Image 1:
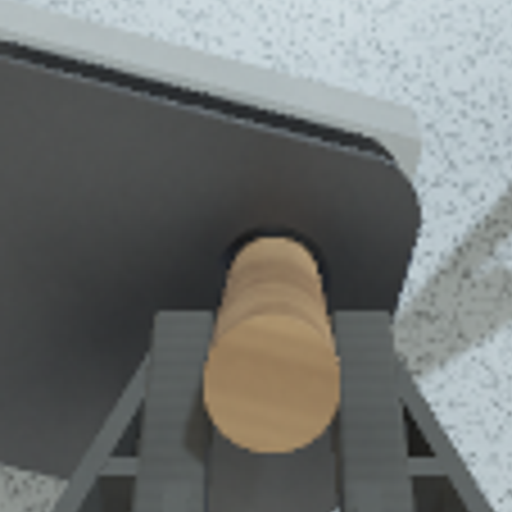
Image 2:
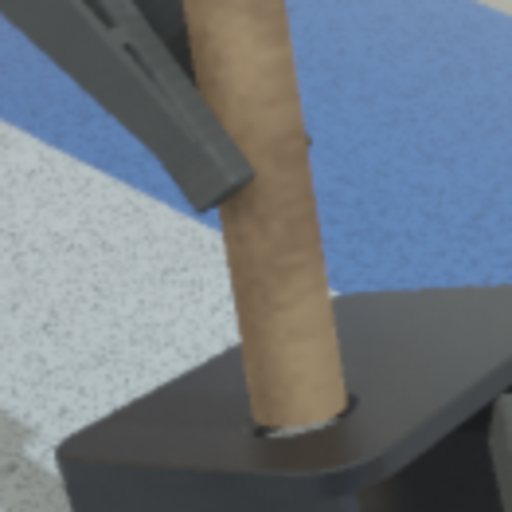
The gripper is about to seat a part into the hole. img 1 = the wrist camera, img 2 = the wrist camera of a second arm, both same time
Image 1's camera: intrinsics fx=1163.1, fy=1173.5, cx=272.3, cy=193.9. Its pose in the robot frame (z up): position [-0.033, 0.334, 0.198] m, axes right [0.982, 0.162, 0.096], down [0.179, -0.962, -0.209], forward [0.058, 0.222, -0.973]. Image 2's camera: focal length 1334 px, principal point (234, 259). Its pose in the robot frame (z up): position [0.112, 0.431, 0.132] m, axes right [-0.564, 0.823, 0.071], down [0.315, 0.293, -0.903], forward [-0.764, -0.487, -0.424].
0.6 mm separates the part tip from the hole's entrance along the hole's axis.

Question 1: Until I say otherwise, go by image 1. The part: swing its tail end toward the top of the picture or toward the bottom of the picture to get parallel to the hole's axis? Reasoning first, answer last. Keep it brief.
Leading end at (273, 282)
50 mm back along its center line: (272, 371)
If it were straight, that would be at (273, 412)
The difference has a component of 40.5 px toward the top of the picture
At about 10.17 px/mm, that's 40.5 / 10.17 = 4.0 mm
Its tail end leans asin(4.0 / 50) = 5° that way, so its leading end points toward the bottom of the picture
So: down
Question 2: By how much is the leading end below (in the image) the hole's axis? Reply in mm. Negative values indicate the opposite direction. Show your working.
Leading end at (273, 282), hole at (272, 282)
Gap along the axis ≈ 0.6 mm
Pushed straight in, it lands at (273, 281)
Its miss has a component of 1.0 px toward the top of the picture
Scale that way ≈ 7.11 px/mm
Offset = 1.0 / 7.11 = 0.1 mm
So: -0.1
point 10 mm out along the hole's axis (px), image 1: (272, 301)
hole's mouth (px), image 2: (300, 413)
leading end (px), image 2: (299, 409)
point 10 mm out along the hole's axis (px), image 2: (283, 341)
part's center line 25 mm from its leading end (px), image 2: (270, 224)
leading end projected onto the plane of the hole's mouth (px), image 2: (300, 413)
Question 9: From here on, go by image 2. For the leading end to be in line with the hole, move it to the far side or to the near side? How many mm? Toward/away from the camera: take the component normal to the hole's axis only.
0.2 mm to the far side
